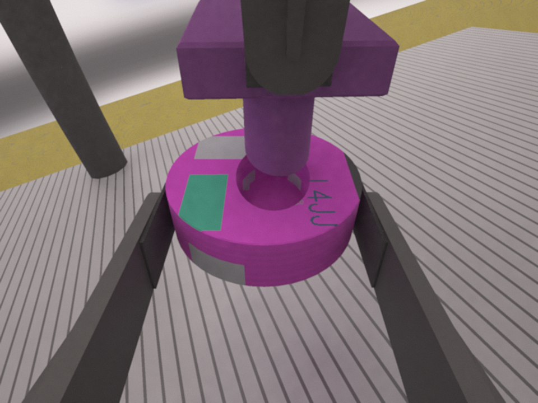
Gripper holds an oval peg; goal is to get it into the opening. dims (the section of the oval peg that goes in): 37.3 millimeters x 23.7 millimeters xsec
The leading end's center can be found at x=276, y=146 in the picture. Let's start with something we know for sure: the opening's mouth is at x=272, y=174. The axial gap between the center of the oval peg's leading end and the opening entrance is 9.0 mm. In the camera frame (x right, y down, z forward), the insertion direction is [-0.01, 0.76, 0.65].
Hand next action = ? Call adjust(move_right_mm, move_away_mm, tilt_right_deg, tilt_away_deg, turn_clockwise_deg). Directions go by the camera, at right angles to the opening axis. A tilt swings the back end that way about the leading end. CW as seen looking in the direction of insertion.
adjust(-1.3, -5.1, 0, 0, 3)
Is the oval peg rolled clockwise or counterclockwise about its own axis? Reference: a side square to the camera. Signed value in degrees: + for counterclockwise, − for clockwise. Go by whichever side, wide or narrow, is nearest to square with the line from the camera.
+5
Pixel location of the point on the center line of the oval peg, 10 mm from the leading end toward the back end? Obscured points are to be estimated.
x=277, y=122
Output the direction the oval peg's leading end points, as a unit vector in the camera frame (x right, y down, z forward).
[-0.01, 0.76, 0.65]
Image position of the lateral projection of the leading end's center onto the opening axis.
x=273, y=153
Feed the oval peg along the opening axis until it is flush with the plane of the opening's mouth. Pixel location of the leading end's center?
x=276, y=166
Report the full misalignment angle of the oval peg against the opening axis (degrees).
0
